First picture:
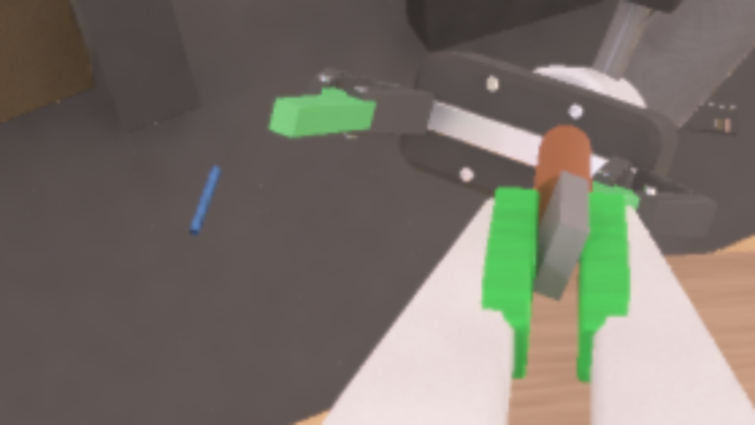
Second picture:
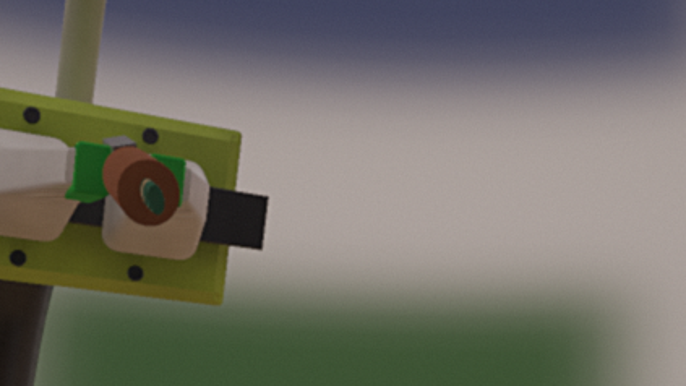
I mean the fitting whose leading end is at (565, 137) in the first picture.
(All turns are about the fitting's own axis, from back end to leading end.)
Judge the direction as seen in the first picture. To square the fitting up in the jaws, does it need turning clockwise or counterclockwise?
Counterclockwise
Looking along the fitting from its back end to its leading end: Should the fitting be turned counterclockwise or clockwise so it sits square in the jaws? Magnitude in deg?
18 degrees counterclockwise
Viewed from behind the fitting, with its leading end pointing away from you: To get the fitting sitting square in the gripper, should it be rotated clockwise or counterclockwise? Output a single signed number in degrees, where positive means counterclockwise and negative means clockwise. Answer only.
+18
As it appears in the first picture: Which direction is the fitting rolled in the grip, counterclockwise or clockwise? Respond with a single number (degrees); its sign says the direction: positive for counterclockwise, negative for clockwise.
-18
